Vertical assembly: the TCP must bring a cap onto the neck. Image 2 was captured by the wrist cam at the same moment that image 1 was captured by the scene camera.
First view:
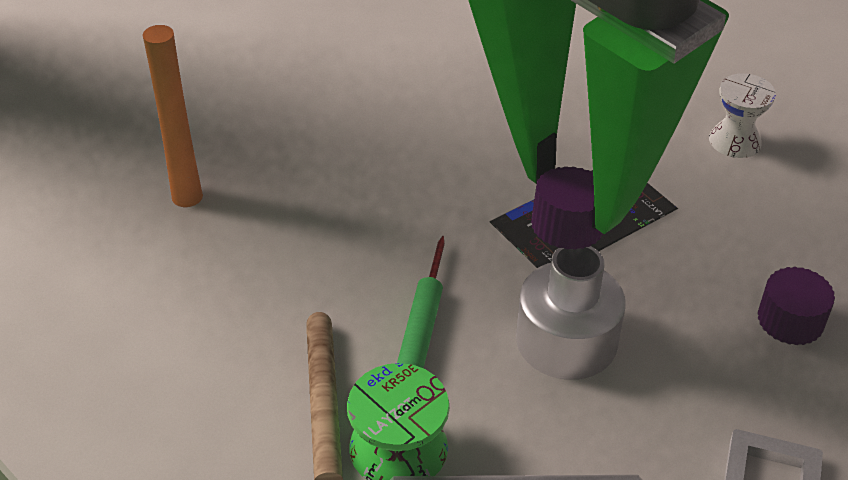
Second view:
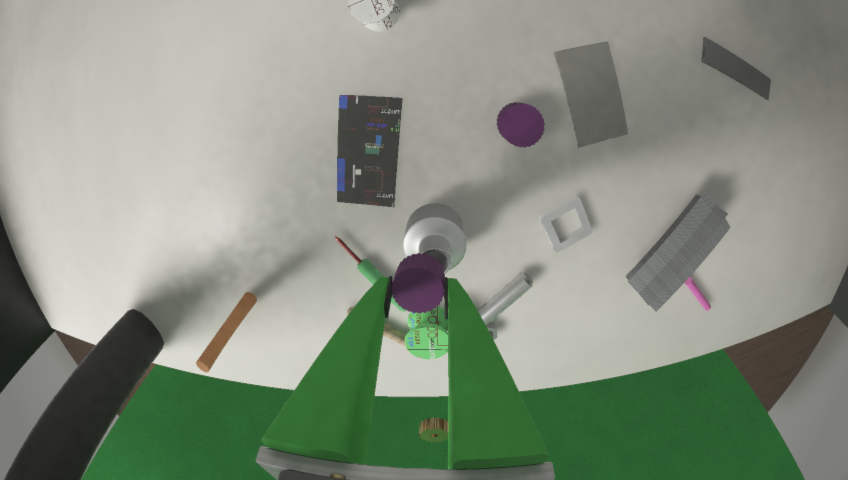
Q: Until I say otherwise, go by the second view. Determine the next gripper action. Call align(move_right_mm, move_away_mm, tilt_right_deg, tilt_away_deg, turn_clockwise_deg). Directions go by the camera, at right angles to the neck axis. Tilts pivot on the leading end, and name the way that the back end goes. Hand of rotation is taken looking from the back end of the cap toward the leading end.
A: align(7.2, -0.2, 3, 5, 0)
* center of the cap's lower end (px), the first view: (567, 225)
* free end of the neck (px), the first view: (578, 261)
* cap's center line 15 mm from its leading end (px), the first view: (572, 192)
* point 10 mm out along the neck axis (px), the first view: (580, 241)
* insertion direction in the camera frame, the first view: [-0.01, 0.70, 0.72]
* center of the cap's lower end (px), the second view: (420, 275)
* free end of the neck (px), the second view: (434, 263)
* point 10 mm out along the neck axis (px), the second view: (434, 273)
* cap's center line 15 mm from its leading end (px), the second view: (417, 289)
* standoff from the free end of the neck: 12 mm
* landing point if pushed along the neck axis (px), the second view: (421, 263)
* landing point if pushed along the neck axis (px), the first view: (564, 250)
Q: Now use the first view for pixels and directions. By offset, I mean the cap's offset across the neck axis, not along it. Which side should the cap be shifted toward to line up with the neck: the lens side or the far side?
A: the lens side
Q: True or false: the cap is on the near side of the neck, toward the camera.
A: False
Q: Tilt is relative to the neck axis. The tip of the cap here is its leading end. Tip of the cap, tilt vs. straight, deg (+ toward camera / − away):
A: 5.6°
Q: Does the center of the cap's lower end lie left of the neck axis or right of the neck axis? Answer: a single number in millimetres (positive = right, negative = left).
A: -6
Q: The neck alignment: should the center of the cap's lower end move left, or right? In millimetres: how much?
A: right, 6 mm
